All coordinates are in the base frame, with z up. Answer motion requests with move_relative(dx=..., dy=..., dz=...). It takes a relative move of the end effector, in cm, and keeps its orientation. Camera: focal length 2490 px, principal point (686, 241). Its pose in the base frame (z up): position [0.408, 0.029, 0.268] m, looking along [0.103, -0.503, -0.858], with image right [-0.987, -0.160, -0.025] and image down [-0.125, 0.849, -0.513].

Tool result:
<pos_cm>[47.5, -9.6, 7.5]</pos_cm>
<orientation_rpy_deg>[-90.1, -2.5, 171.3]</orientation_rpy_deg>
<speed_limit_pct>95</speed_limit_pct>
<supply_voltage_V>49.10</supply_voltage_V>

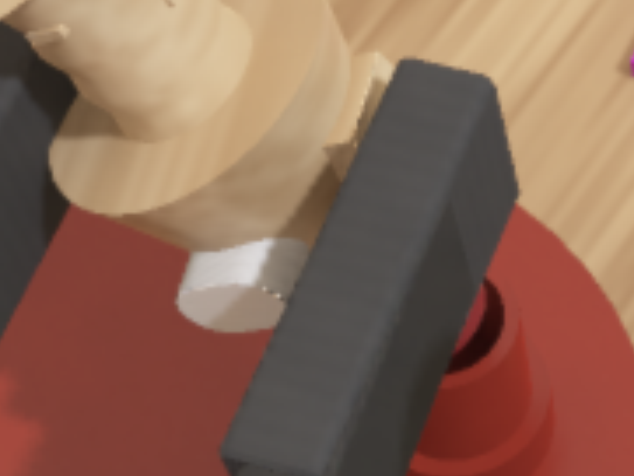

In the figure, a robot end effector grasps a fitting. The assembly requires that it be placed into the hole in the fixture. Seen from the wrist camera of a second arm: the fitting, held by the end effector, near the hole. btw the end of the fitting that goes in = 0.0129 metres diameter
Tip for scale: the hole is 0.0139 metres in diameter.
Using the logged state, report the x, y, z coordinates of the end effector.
[47.5, -9.6, 7.5]
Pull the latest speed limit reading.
95%
